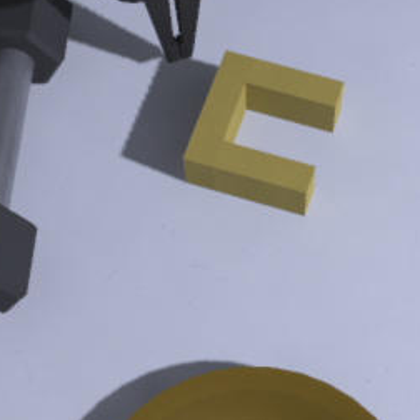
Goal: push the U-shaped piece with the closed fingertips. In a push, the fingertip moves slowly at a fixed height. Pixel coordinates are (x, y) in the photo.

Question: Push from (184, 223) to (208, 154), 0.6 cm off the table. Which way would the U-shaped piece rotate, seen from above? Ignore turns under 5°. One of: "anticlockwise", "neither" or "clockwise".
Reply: clockwise
